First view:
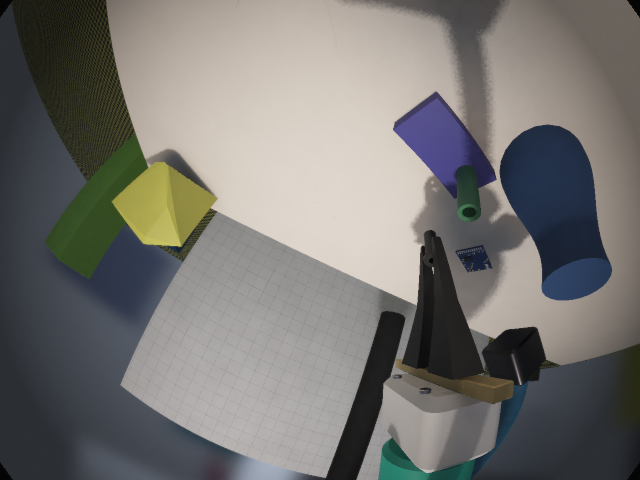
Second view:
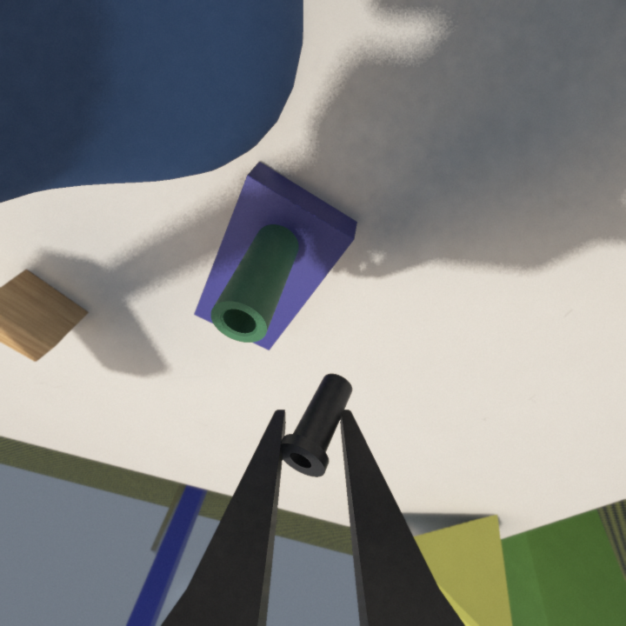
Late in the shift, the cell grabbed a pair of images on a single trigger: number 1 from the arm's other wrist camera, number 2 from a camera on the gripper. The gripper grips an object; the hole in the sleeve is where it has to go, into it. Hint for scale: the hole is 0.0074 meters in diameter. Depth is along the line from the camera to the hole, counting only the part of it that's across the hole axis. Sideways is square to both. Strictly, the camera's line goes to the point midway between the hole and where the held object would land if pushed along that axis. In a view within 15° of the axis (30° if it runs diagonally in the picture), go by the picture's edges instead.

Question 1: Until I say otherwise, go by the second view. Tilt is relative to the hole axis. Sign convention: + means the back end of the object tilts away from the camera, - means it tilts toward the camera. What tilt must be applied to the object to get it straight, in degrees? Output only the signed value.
+1.8

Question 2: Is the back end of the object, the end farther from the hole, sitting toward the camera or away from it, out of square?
Toward the camera

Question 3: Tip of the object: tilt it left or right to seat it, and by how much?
Left by 14.6°

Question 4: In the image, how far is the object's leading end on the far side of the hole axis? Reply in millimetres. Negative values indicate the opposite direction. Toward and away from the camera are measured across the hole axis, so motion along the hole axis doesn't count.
5.9

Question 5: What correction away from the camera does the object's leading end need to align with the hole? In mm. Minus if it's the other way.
-5.9

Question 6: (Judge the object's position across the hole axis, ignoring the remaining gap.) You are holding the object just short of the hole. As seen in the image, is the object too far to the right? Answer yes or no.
Yes

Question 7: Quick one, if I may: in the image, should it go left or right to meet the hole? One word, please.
left

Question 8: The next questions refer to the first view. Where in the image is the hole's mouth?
(469, 213)

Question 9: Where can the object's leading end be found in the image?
(429, 235)

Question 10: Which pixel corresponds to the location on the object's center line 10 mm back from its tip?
(431, 247)

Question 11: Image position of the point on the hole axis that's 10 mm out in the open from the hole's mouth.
(469, 228)

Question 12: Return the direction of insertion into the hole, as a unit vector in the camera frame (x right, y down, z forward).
[0.35, -0.79, 0.50]

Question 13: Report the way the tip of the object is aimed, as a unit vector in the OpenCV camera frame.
[0.24, -0.68, 0.70]

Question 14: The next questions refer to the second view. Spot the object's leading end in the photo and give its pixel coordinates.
(337, 385)

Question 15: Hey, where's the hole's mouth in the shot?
(238, 323)

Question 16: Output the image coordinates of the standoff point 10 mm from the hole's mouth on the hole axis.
(221, 359)

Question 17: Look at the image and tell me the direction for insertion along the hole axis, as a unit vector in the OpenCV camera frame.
[0.18, -0.68, 0.71]

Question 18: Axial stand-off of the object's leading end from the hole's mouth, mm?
4.1 mm

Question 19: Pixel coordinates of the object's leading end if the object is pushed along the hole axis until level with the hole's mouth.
(339, 370)

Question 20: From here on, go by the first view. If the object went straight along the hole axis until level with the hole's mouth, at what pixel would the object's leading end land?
(430, 229)

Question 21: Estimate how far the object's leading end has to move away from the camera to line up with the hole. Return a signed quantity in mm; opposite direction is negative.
-14.3

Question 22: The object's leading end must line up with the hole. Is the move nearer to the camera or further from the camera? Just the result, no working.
nearer
